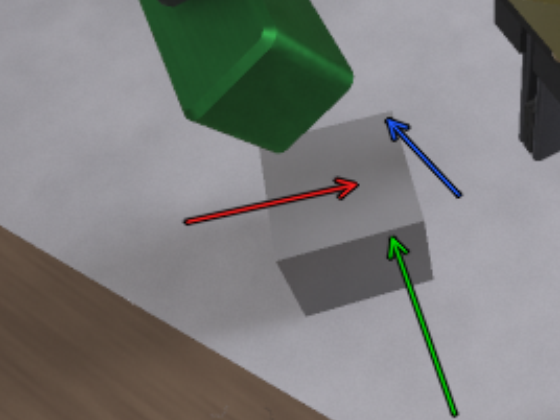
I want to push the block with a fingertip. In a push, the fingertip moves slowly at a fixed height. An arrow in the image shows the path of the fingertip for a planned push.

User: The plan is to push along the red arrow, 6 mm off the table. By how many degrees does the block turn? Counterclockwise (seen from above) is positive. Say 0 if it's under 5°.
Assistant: -46
